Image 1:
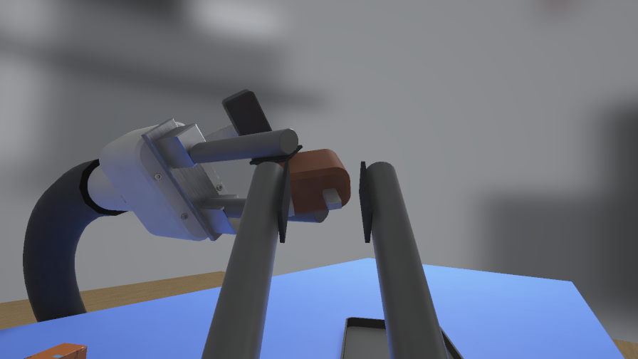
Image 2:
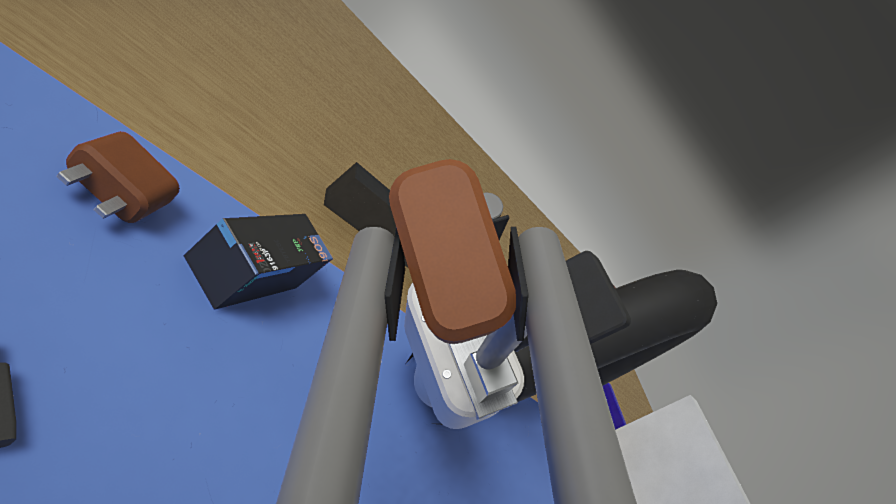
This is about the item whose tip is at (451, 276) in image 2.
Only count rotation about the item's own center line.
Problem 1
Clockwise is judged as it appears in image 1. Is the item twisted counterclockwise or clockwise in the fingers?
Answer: Clockwise
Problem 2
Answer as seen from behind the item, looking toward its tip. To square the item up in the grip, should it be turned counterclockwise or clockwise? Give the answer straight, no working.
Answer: Clockwise
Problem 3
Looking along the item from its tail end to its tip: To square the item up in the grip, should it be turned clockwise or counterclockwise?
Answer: Clockwise
